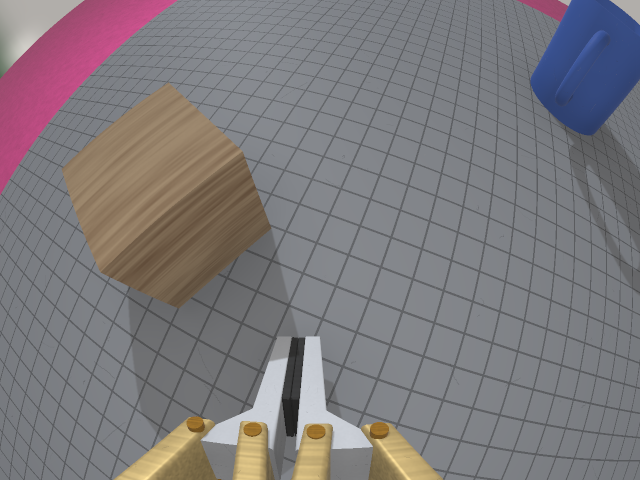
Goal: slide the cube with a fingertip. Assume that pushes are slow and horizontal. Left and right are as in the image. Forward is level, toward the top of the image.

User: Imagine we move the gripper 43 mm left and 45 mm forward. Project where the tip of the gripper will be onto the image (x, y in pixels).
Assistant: [206, 248]

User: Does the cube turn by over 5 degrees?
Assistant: No
